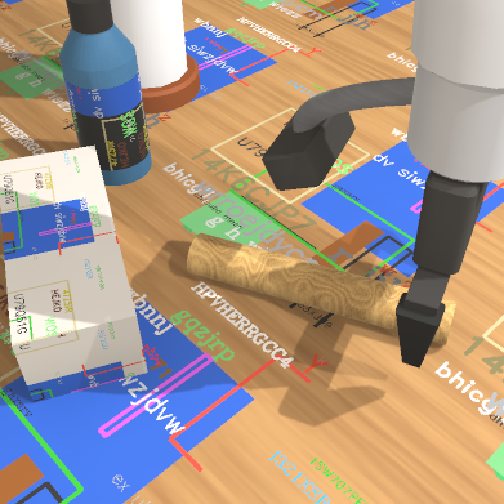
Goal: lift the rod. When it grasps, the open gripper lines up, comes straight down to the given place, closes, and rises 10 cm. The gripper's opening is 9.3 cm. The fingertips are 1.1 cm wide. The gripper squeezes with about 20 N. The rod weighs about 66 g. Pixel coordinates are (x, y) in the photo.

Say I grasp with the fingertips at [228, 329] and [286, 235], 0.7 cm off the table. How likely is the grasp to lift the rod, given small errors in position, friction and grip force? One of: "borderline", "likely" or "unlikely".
likely
